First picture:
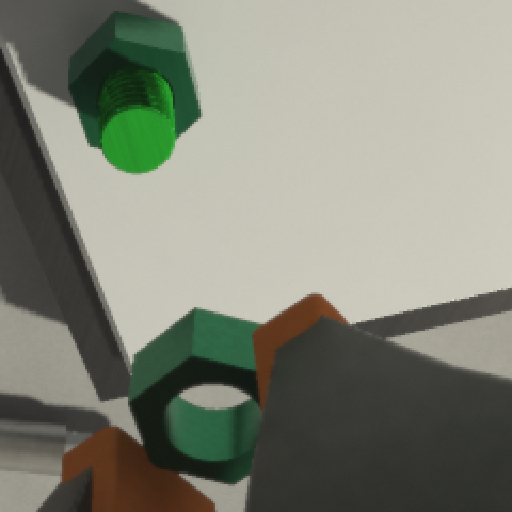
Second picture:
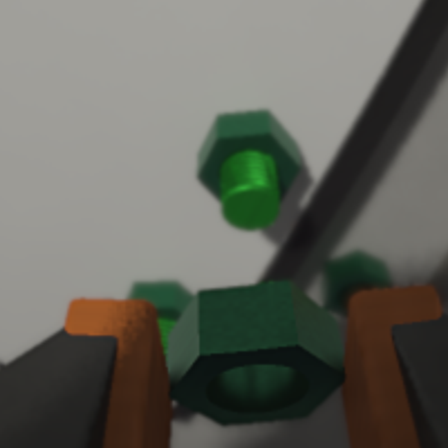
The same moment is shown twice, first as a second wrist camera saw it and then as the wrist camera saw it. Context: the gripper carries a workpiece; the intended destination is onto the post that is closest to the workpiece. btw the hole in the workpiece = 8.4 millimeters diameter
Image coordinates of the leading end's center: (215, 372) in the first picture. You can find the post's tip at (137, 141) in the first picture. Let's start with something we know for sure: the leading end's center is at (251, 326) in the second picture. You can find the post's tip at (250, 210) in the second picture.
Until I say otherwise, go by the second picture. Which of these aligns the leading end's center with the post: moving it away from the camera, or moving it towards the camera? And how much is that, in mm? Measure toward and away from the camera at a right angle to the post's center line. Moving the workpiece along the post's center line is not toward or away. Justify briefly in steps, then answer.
The second picture: leading end at (251, 326), post at (250, 210)
The first picture: leading end at (215, 372), post at (137, 141)
Let g be the gap along the axis, d the offset away from the second picture's camera, and s the offset to the right in the second picture
s ≈ -0.4 mm
In the second picture it looks 10.5 mm out along the axis: 0.63 g + 0.78 d = 10.5
In the first picture it looks 19.8 mm out along the axis: 0.5 g - 0.67 d + 0.55 s = 19.8
Solving: g = 27.9 mm, d = -9.1 mm
Final answer: Away, 9.1 mm
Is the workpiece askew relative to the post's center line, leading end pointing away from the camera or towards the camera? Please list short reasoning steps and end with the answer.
Leading end at (251, 326)
10 mm back along its center line: (260, 423)
If it were straight, that would be at (256, 417)
The difference has a component of 7.3 px away from the camera
At about 6.63 px/mm, that's 7.3 / 6.63 = 1.1 mm
Its tail end leans asin(1.1 / 10) = 6° that way, so its leading end points towards the camera
Final answer: Towards
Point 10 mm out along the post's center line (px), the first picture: (139, 196)
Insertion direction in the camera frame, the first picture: [-0.02, -0.72, 0.70]
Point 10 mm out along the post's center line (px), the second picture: (253, 262)
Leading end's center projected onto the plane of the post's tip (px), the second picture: (244, 153)
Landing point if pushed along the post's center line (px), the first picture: (196, 195)
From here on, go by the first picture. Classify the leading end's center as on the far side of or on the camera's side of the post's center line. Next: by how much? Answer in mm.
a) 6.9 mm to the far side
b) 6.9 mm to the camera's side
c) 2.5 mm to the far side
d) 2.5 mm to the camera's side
a
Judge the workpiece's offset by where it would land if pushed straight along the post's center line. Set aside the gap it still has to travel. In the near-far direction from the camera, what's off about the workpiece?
It's too far from the camera.
